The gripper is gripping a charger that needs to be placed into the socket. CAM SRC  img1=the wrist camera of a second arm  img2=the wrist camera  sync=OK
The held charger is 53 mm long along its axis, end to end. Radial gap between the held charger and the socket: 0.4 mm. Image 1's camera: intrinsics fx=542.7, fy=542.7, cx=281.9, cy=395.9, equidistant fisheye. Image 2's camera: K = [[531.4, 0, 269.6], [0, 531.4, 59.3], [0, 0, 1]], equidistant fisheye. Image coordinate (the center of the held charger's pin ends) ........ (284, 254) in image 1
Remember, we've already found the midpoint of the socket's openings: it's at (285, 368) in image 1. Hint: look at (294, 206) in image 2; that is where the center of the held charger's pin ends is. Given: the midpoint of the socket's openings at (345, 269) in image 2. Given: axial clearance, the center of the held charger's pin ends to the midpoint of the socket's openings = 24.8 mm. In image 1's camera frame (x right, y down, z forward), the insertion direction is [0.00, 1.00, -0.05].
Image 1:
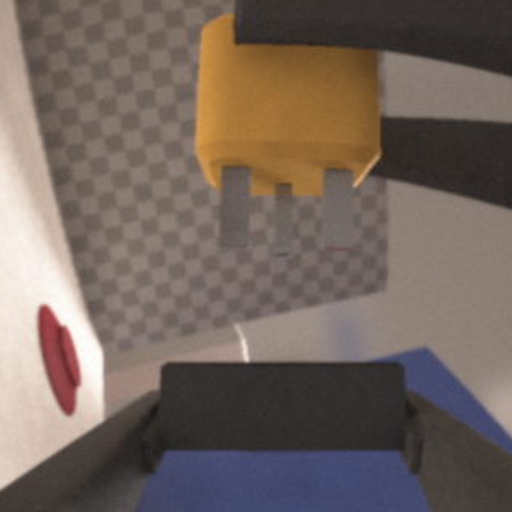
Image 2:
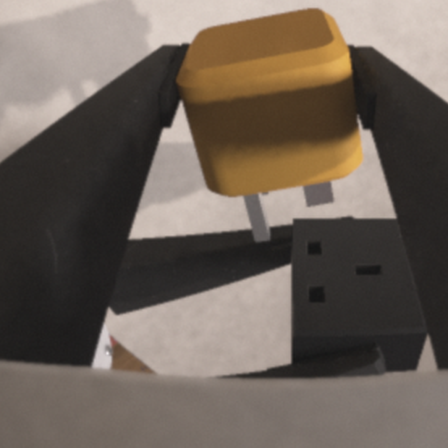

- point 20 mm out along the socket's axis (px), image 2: (351, 220)
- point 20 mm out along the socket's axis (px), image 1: (285, 291)

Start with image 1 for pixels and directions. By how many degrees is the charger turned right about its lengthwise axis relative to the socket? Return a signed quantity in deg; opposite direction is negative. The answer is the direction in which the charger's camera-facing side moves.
2.7

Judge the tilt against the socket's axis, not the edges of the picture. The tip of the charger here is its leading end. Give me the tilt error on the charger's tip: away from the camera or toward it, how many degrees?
Away from the camera, 11.4°

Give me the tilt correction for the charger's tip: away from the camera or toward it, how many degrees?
Toward the camera, 11.4°
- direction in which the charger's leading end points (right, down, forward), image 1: [-0.01, 0.99, 0.15]
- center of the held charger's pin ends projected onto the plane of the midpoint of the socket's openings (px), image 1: (284, 360)
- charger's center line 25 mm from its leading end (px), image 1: (285, 151)
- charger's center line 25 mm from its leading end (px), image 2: (279, 132)
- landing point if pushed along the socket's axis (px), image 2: (291, 268)

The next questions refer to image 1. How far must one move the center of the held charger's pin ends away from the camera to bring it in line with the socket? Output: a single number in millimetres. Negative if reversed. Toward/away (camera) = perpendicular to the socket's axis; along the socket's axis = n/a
17.0

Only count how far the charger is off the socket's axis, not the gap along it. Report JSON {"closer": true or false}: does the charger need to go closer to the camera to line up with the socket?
{"closer": false}
